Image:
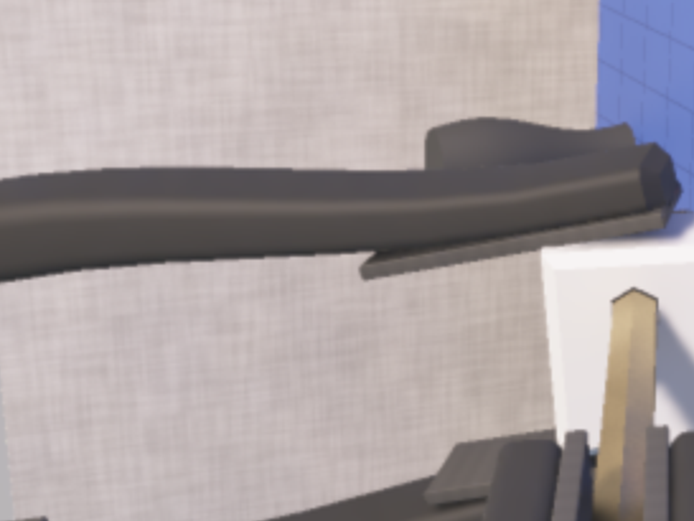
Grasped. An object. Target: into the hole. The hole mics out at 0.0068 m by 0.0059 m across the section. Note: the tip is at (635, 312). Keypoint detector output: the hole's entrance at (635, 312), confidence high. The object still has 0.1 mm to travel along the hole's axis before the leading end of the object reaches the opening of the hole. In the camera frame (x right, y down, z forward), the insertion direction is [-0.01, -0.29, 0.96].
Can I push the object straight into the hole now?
Yes. It's lined up and straight, so slide it straight in.
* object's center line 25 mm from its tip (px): (630, 391)
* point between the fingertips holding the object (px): (623, 504)
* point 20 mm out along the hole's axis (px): (631, 373)
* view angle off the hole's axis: 20°
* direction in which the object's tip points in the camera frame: [-0.01, -0.29, 0.96]
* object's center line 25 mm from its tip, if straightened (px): (630, 391)
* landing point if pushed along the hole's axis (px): (635, 312)
